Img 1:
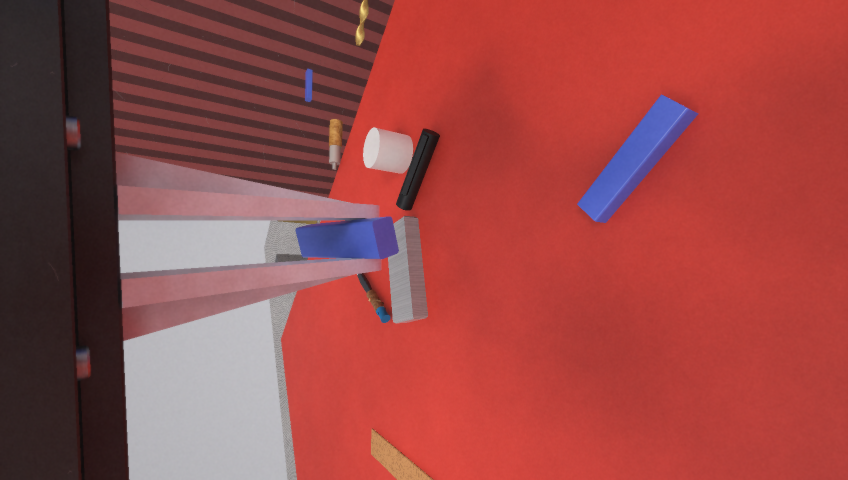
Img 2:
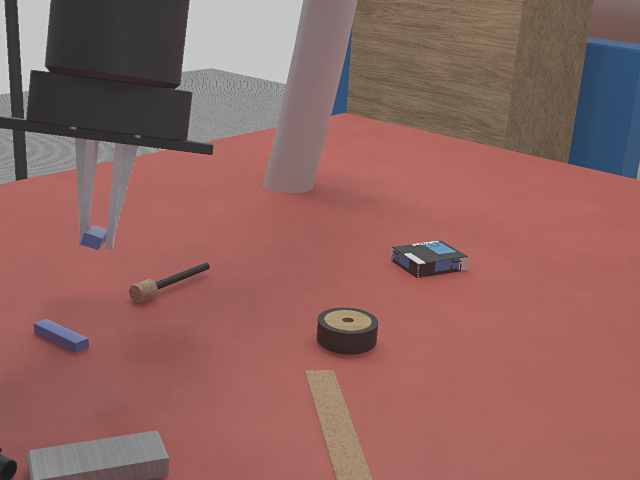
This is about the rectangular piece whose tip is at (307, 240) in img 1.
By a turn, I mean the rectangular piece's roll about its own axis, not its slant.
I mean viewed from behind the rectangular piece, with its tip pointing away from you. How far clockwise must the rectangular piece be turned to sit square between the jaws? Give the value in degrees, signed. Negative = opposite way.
12.7
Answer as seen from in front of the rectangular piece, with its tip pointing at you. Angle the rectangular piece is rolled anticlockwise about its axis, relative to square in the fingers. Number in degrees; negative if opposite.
-12.7
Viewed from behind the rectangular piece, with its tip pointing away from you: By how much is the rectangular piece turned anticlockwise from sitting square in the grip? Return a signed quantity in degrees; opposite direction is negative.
12.7
